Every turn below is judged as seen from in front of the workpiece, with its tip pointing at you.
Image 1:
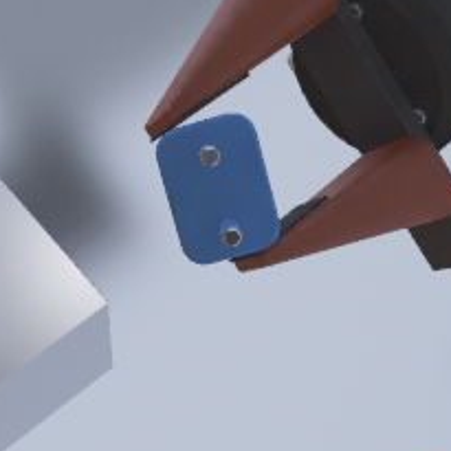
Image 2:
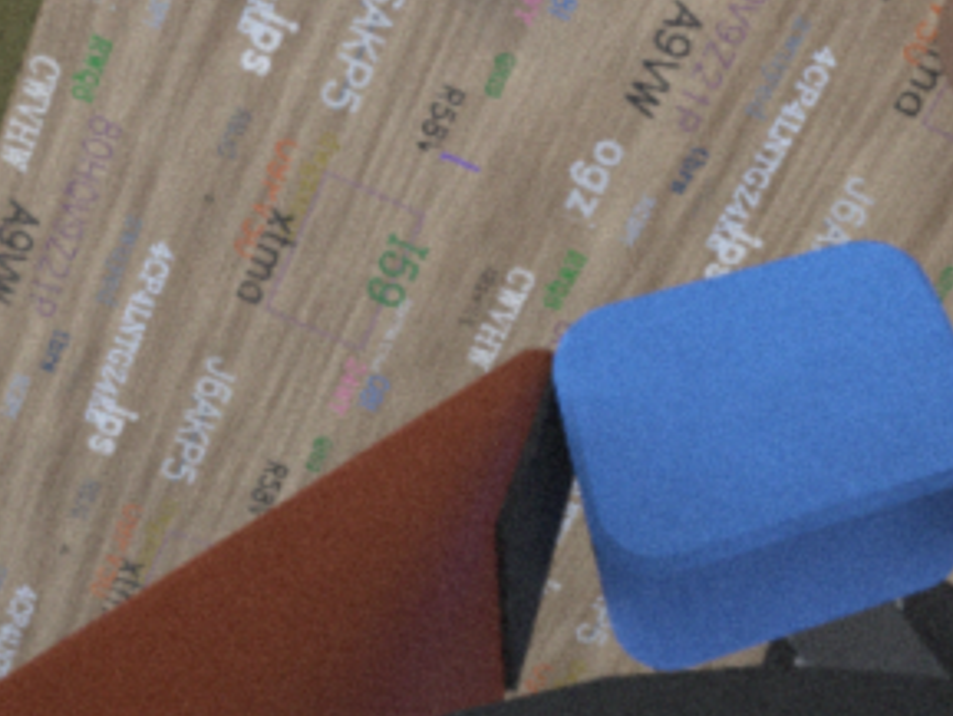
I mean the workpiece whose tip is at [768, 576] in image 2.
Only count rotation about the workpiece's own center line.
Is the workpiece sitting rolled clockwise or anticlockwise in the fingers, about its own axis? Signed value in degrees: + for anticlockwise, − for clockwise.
-18
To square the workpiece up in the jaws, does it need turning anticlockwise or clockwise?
Anticlockwise
